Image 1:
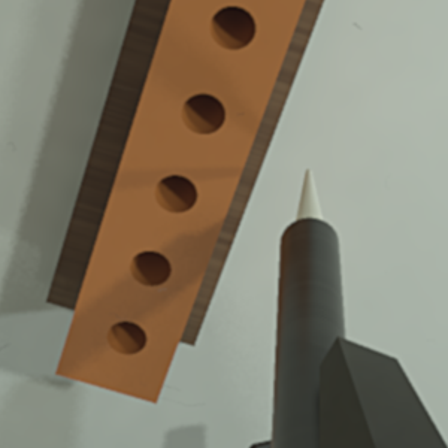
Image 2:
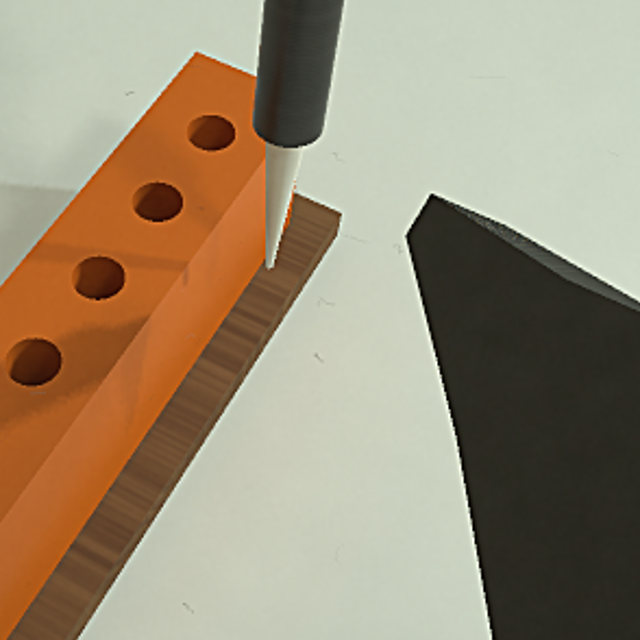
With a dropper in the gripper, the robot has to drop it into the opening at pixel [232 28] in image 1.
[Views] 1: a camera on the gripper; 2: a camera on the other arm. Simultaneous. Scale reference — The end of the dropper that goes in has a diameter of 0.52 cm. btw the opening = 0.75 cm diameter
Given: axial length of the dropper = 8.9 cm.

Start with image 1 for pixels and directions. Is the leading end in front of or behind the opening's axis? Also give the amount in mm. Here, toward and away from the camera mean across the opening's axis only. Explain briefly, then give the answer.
Image 1: leading end at (308, 171), opening at (232, 28)
Image 2: leading end at (269, 265), opening at (211, 132)
Let g be the gap along the axis, d the offset away from image 1's camera, and s the offset to the right in image 1
s ≈ 13.6 mm
In image 1 it looks 21.6 mm out along the axis: 0.32 g + 0.94 d - 0.12 s = 21.6
In image 2 it looks -17.5 mm out along the axis: 0.68 g - 0.72 d - 0.13 s = -17.5
Solving: g = 2.2 mm, d = 24.0 mm
Final answer: Behind, 24.0 mm

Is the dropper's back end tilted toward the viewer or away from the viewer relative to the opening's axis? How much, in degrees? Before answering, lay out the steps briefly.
Leading end at (308, 171)
50 mm back along its center line: (310, 329)
If it were straight, that would be at (313, 347)
The difference has a component of 17.7 px toward the viewer
At about 6.68 px/mm, that's 17.7 / 6.68 = 2.6 mm
Its back end leans asin(2.6 / 50) = 3° that way, so its leading end points away from the viewer
Final answer: Toward, 3°

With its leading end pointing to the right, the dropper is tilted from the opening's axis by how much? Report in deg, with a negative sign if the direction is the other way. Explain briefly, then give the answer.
Leading end at (308, 171)
50 mm back along its center line: (310, 329)
If it were straight, that would be at (313, 347)
The difference has a component of 4.1 px to the left
At about 8.03 px/mm, that's 4.1 / 8.03 = 0.5 mm
Its back end leans asin(0.5 / 50) = 1° that way, so its leading end points to the right
Final answer: 1
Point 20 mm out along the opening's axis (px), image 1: (225, 72)
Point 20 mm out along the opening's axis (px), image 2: (217, 33)
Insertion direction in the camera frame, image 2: [-0.01, 0.61, 0.80]
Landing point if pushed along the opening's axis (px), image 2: (267, 274)
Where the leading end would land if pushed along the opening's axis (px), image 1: (308, 166)
